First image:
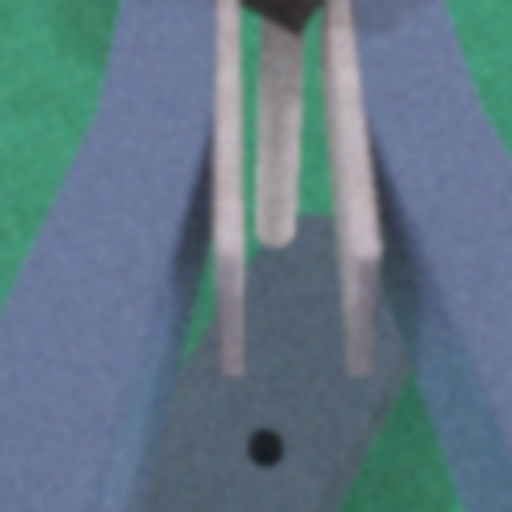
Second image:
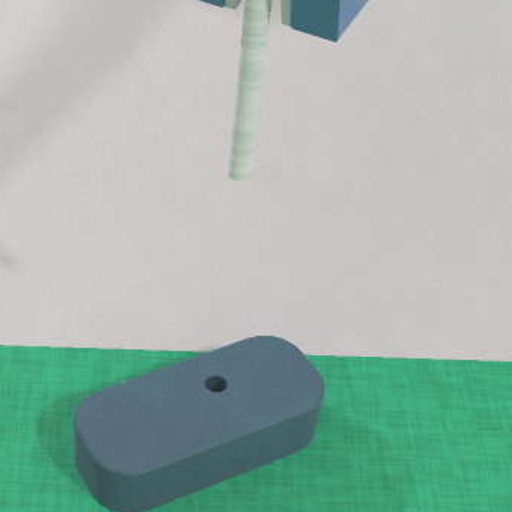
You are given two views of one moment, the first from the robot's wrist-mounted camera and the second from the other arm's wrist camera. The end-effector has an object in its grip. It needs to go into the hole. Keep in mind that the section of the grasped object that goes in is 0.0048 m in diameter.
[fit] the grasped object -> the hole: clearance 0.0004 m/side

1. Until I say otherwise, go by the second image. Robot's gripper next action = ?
It's lined up and straight, so slide it straight in.
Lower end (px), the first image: (275, 229)
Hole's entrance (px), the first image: (266, 447)
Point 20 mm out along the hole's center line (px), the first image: (267, 386)
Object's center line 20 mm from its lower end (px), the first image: (278, 138)
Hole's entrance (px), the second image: (215, 383)
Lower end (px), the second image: (239, 174)
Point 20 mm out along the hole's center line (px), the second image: (222, 325)
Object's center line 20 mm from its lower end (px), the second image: (248, 88)
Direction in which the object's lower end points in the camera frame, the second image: [0.01, 0.63, 0.77]
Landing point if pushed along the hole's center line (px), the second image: (214, 382)
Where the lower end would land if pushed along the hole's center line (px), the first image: (268, 447)
